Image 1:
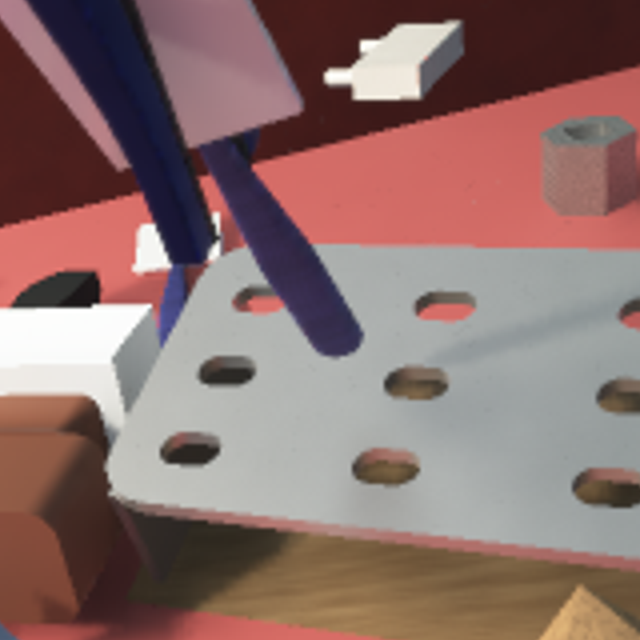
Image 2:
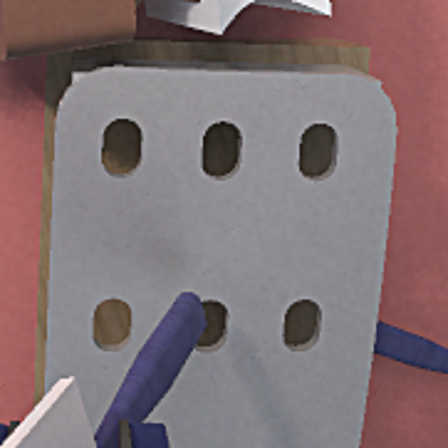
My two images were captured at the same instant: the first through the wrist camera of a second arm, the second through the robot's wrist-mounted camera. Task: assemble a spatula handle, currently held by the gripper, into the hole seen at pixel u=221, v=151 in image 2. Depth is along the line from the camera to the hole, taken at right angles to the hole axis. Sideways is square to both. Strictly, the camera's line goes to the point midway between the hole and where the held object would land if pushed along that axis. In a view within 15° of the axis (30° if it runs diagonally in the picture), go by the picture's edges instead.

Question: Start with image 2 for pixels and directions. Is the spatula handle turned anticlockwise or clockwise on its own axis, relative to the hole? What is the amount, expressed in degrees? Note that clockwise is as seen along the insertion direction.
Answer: 19° anticlockwise
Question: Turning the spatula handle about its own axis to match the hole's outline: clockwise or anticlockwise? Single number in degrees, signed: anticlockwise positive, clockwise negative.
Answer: -19
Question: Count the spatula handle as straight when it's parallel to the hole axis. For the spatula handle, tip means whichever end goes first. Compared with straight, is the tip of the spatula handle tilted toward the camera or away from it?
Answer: The tip is tilted 9° away from the camera.
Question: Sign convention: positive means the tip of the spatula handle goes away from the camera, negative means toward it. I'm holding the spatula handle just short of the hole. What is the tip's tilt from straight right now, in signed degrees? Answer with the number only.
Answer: 9
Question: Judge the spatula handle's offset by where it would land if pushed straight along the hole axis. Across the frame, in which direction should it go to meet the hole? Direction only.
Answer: right
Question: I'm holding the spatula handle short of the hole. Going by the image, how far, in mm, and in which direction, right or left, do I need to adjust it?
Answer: 20.8 mm, right
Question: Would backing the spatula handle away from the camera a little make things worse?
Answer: Yes
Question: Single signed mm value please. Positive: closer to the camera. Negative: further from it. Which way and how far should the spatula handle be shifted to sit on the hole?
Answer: 26.0
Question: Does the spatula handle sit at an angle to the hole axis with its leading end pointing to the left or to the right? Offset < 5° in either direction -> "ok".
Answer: Right
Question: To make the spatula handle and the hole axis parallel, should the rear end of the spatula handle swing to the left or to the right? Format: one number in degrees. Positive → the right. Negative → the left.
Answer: 17
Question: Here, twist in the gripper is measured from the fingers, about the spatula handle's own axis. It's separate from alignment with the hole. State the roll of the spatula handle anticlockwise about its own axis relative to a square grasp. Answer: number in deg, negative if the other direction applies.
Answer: 16
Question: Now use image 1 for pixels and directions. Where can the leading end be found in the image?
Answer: (344,348)
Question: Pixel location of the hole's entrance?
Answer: (227,370)
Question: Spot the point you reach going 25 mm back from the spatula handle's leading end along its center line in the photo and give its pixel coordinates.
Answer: (305,288)
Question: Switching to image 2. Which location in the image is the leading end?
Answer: (195,306)
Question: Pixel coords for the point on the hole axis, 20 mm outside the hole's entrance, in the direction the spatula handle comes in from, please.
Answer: (236,171)
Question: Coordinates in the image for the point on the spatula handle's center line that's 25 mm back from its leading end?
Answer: (168,349)
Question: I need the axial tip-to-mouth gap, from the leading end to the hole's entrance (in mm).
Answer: 14.9
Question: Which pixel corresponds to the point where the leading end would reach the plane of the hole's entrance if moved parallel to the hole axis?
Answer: (187,284)
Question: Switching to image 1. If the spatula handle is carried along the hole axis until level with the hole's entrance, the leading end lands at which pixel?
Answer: (358,400)
